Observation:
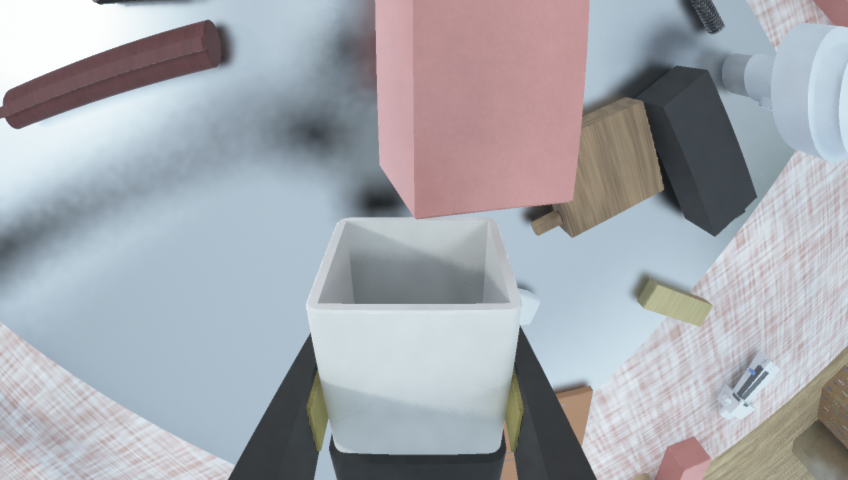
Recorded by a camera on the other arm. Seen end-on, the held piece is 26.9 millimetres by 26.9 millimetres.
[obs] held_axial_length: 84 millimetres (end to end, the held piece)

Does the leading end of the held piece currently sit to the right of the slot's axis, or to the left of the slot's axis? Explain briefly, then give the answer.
Leading end at x=468, y=182, slot at x=415, y=255
Gap along the axis ≈ 14.7 mm
Pushed straight in, it lands at x=465, y=254
Its miss has a component of 50.2 px to the right
Scale that way ≈ 5.22 px/mm
Offset = 50.2 / 5.22 = 9.6 mm
Final answer: Right
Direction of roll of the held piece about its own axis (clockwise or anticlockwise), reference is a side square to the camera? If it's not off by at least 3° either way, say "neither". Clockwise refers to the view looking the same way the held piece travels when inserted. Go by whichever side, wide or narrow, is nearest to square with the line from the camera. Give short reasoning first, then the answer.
Across its leading end, its midline runs from x=397, y=189 to x=531, y=177
Square to the camera, that would run from x=396, y=180 to x=539, y=186
So it's rolled about 22° anticlockwise
Final answer: Anticlockwise
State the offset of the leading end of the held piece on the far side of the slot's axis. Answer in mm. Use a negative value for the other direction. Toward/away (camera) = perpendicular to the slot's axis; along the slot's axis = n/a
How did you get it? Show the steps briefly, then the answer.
Leading end at x=468, y=182, slot at x=415, y=255
Gap along the axis ≈ 14.7 mm
Pushed straight in, it lands at x=465, y=254
Its miss has a component of 1.6 px further from the camera
Scale that way ≈ 2.58 px/mm
Offset = 1.6 / 2.58 = 0.6 mm
Final answer: 0.6
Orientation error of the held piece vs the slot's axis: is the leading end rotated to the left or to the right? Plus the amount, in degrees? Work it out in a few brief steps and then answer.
Leading end at x=468, y=182
30 mm back along its center line: x=472, y=11
If it were straight, that would be at x=471, y=11
The difference has a component of 0.7 px to the right
At about 6.18 px/mm, that's 0.7 / 6.18 = 0.1 mm
Its rear end leans asin(0.1 / 30) = 0° that way
Final answer: 0°
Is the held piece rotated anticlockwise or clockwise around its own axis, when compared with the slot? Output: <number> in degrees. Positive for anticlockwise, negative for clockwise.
16
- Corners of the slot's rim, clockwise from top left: x=346, y=220, x=488, y=220, x=510, y=303, x=317, y=303
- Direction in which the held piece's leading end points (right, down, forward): [0.00, 0.89, 0.45]
